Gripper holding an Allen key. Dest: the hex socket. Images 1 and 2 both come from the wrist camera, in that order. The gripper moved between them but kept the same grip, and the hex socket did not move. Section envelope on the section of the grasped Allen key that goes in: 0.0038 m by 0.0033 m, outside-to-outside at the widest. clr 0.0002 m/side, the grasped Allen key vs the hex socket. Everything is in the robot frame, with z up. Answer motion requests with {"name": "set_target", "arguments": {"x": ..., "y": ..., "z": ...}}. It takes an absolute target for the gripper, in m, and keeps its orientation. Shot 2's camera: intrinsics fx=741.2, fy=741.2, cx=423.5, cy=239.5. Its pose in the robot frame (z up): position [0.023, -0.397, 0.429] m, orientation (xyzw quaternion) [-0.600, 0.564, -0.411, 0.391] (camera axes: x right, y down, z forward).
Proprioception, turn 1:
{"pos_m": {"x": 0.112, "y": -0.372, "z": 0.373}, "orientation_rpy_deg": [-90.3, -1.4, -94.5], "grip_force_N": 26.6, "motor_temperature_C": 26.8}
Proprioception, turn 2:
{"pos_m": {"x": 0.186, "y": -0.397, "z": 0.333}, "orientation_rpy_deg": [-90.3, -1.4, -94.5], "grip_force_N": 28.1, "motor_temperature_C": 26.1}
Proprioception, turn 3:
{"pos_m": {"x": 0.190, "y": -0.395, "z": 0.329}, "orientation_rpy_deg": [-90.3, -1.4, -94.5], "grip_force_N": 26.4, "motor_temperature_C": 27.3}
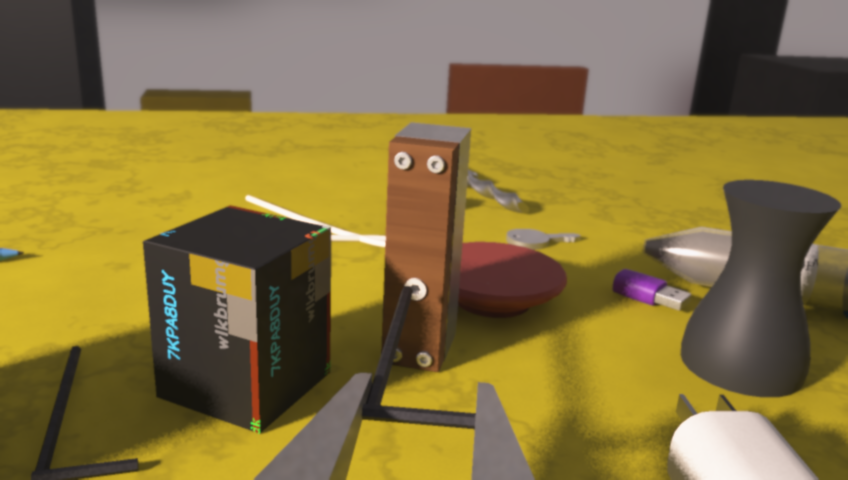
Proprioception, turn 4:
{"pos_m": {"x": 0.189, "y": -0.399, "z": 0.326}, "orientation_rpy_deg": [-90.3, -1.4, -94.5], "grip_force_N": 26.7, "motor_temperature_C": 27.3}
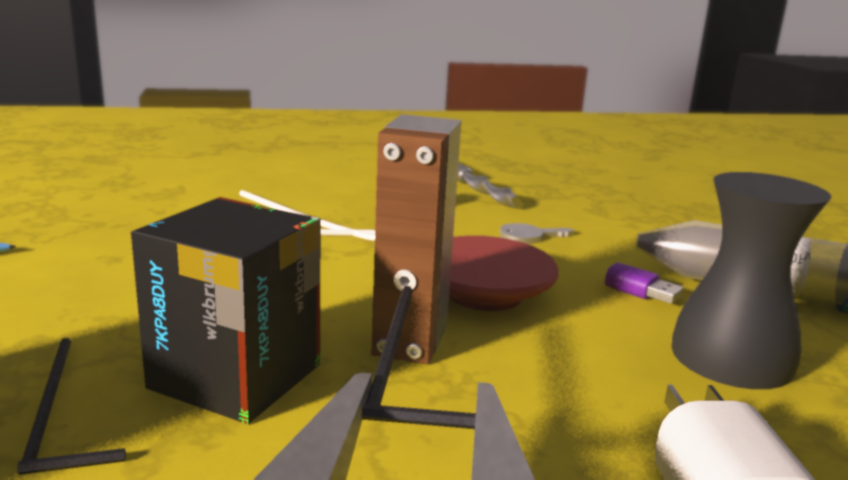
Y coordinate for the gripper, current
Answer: -0.399

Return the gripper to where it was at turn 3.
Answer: {"name": "set_target", "arguments": {"x": 0.190, "y": -0.395, "z": 0.329}}
